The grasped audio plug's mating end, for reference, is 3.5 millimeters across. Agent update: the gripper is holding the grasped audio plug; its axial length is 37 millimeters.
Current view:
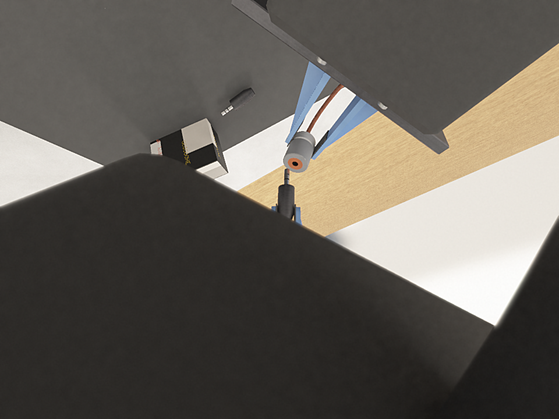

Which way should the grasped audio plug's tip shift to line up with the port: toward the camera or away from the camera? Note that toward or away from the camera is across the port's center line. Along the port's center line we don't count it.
toward

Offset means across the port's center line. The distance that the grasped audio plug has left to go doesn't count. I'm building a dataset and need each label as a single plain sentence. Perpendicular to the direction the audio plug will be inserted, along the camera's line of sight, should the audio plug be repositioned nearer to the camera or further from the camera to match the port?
It should be repositioned nearer to the camera.

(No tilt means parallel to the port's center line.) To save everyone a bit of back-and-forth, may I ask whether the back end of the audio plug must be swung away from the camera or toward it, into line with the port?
Toward

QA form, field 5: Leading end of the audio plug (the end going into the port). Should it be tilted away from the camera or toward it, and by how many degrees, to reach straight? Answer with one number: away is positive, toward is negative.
6.0°

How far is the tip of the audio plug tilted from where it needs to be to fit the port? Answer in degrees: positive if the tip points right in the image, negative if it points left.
-17.4°

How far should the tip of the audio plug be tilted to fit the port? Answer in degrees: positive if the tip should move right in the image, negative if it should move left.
+17.4°

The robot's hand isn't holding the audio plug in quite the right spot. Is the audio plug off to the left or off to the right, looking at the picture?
It's off to the left.

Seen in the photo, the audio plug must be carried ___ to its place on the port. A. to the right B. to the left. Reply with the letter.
A

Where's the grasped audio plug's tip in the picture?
[286, 169]

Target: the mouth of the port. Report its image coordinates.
[295, 163]

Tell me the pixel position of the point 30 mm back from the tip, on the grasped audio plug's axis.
[285, 211]

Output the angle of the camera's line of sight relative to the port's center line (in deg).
46.1°

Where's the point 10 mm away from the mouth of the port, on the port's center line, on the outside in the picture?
[290, 174]

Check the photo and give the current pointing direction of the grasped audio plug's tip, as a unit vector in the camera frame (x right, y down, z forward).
[0.04, -0.92, 0.39]

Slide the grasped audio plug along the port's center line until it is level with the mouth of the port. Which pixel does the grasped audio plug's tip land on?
[288, 165]

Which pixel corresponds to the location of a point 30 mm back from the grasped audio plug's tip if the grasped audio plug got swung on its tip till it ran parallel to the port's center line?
[271, 205]

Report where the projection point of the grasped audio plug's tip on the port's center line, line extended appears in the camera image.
[293, 167]
